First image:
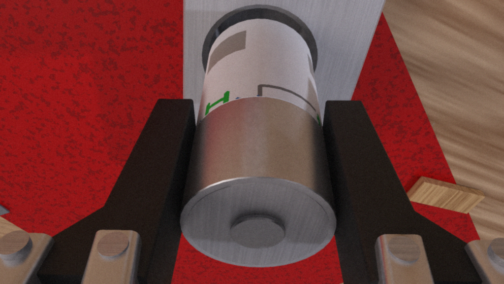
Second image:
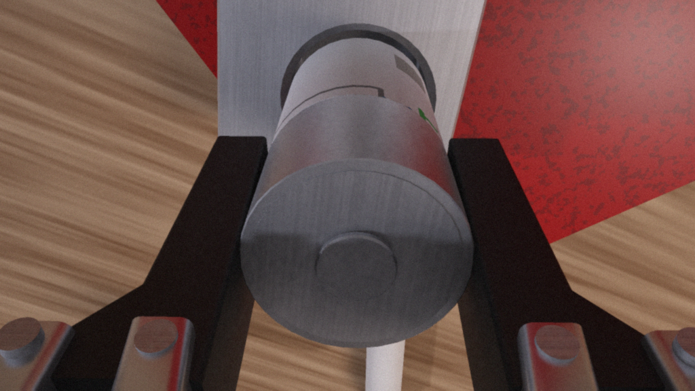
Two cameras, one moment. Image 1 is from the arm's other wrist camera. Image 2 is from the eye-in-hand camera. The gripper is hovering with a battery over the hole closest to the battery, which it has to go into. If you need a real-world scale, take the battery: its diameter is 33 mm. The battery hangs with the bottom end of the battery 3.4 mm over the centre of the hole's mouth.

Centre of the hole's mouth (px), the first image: (259, 60)
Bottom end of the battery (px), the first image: (259, 66)
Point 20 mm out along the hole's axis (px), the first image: (259, 96)
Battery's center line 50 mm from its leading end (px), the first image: (258, 188)
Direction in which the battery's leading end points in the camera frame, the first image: [0.02, -0.70, 0.72]
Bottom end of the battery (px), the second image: (357, 107)
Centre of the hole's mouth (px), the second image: (358, 102)
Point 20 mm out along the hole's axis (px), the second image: (357, 138)
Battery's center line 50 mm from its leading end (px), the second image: (356, 222)
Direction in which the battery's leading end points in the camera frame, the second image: [0.02, -0.50, 0.87]
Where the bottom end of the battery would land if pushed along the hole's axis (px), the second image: (357, 102)
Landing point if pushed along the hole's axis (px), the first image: (259, 60)
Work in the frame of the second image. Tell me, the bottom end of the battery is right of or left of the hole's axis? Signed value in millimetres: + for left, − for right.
0.1
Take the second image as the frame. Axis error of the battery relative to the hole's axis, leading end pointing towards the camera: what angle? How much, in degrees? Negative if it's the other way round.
-2
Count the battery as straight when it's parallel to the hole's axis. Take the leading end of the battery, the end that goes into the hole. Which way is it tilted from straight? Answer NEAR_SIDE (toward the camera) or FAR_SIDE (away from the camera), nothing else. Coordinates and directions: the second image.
FAR_SIDE
